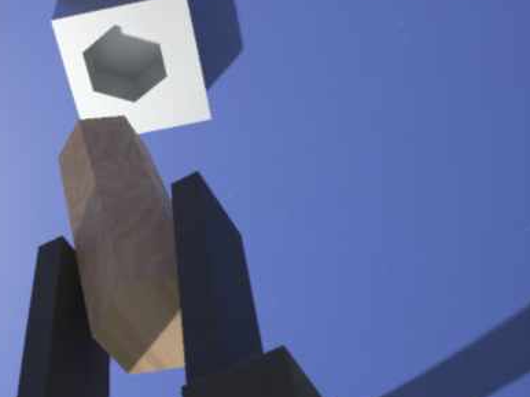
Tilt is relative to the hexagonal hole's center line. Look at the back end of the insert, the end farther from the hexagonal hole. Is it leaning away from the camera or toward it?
Toward it
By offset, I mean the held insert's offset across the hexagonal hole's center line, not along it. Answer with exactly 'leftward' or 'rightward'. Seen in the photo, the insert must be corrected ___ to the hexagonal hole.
rightward
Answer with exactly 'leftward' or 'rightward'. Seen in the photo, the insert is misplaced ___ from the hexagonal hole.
leftward
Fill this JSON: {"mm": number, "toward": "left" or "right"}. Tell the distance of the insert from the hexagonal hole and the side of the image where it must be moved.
{"mm": 6, "toward": "right"}
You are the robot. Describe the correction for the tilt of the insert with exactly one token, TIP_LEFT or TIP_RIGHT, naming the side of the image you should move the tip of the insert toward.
TIP_RIGHT
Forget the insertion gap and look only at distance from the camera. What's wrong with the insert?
Too far from the camera.
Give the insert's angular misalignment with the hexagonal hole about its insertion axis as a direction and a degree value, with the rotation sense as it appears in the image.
anticlockwise 18 deg
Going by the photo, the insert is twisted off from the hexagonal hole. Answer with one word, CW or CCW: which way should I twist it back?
CW
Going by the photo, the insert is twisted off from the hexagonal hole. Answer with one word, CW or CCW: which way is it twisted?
CCW
